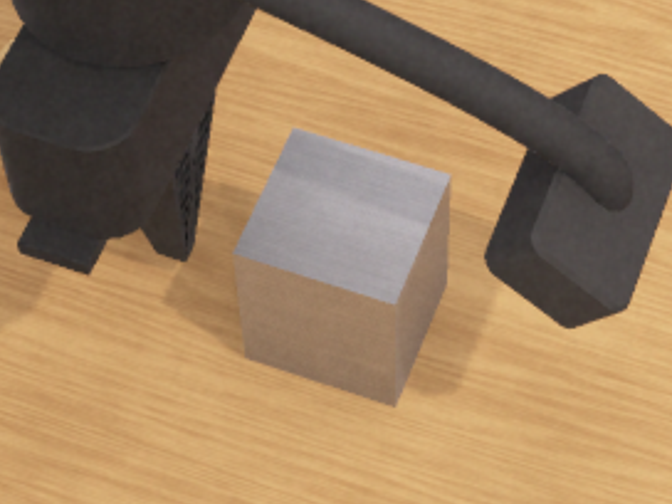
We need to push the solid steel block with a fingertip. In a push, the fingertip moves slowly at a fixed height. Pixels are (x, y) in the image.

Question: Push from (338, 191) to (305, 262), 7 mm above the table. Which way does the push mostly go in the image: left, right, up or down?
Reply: down

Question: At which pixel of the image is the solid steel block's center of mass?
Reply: (345, 269)

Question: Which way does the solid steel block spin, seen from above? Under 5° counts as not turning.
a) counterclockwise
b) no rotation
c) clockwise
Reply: a
